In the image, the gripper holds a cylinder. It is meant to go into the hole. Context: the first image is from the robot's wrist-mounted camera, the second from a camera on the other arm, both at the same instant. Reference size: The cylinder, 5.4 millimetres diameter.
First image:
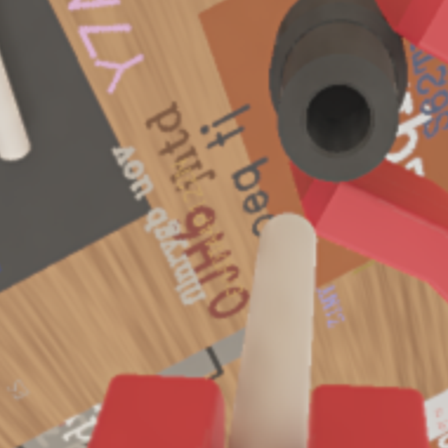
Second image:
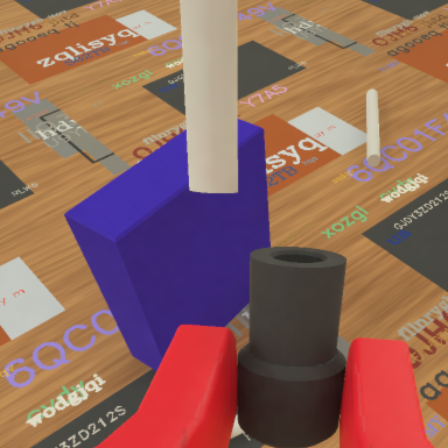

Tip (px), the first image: (288, 241)
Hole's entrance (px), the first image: (337, 120)
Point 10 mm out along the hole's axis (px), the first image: (337, 157)
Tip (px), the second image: (213, 190)
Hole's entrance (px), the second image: (298, 256)
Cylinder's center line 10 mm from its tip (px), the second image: (210, 83)
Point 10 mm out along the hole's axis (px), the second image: (304, 162)
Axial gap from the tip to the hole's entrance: 6.6 mm
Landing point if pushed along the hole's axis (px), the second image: (215, 251)
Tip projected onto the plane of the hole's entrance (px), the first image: (290, 214)

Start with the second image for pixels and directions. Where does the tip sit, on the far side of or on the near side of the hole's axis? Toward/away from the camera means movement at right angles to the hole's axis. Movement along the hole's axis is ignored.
Far side

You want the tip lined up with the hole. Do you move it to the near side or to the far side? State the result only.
Near side

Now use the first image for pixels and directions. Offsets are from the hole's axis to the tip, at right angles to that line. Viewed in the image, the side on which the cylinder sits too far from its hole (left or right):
Left

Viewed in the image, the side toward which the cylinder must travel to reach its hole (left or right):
Right
